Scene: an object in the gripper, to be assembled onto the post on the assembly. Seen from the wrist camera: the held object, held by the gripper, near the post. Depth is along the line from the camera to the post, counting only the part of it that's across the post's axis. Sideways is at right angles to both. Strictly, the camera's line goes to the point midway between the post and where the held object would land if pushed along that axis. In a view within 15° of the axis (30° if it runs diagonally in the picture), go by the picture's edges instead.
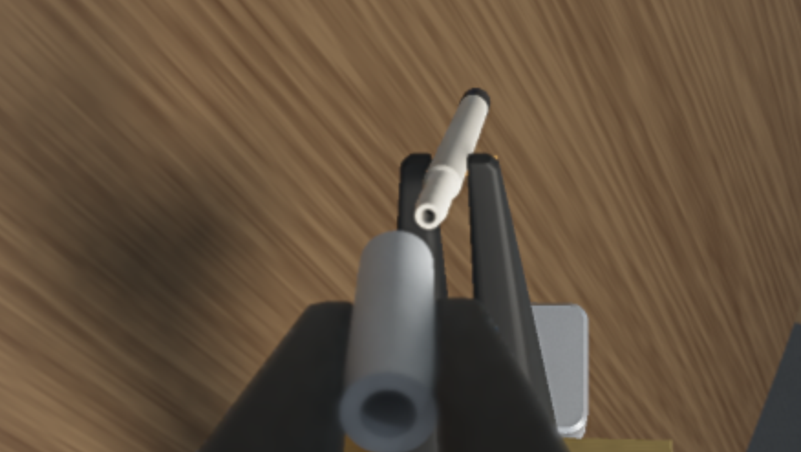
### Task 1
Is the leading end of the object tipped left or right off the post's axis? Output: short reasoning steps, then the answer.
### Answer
Leading end at (396, 264)
30 mm back along its center line: (390, 375)
If it were straight, that would be at (350, 366)
The difference has a component of 39.8 px right
At about 9.35 px/mm, that's 39.8 / 9.35 = 4.3 mm
Its back end leans asin(4.3 / 30) = 8° that way, so its leading end points left
So: left

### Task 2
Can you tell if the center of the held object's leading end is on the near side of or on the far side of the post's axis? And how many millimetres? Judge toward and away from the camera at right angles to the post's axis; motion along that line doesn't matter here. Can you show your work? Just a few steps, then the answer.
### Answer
Leading end at (396, 264), post at (428, 216)
Gap along the axis ≈ 30.4 mm
Pushed straight on, it lands at (426, 195)
Its miss has a component of 18.5 px to the near side
Scale that way ≈ 5.8 px/mm
Offset = 18.5 / 5.8 = 3.2 mm
So: 3.2 mm to the near side

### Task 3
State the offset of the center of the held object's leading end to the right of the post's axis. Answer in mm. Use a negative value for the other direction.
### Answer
-1.6
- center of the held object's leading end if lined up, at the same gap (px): (398, 288)
